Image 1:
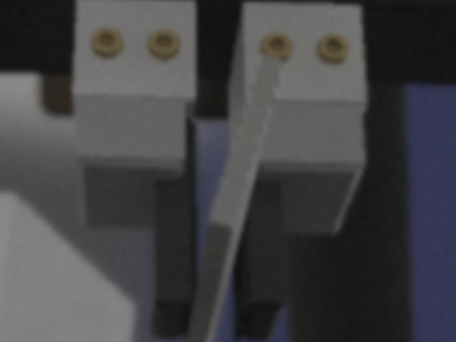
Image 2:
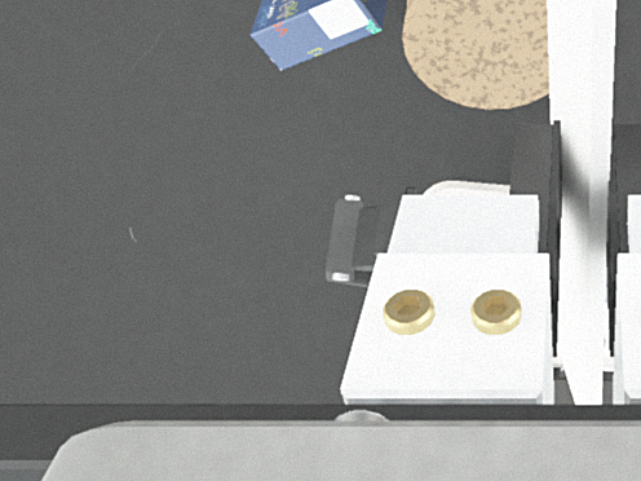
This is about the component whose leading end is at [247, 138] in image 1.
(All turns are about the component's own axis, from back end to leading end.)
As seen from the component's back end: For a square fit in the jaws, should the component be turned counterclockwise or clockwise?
Clockwise
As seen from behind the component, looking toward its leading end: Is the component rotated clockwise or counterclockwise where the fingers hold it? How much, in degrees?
16° counterclockwise
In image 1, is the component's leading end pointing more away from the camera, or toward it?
Toward
